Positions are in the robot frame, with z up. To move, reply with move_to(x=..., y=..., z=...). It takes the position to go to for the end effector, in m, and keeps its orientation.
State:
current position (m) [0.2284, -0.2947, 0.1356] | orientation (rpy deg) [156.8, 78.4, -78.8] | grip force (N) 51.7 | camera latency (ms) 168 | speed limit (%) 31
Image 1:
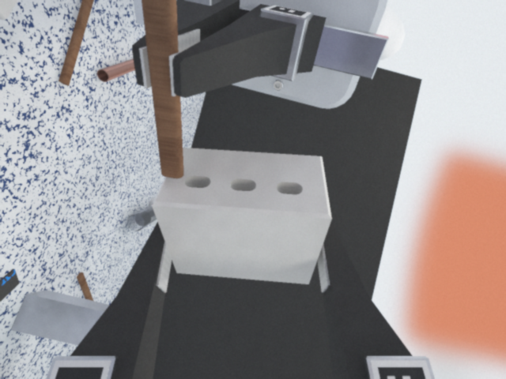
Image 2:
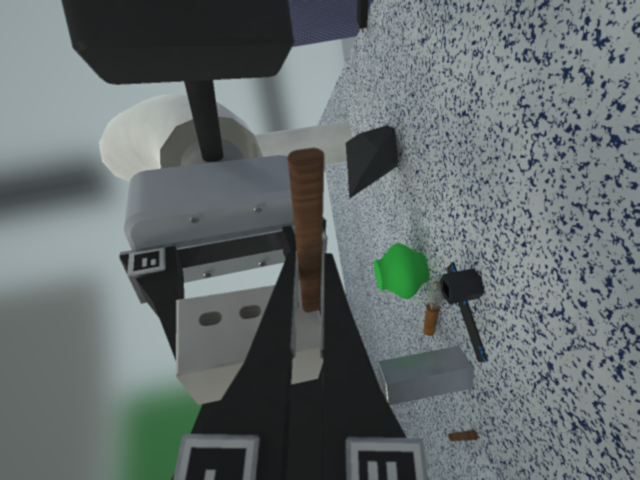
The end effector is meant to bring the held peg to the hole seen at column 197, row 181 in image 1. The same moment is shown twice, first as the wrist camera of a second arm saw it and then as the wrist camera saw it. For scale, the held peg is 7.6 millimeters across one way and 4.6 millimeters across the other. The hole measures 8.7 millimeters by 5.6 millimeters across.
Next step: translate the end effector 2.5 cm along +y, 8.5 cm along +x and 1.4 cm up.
move_to(x=0.3134, y=-0.2697, z=0.1496)

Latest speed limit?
31%
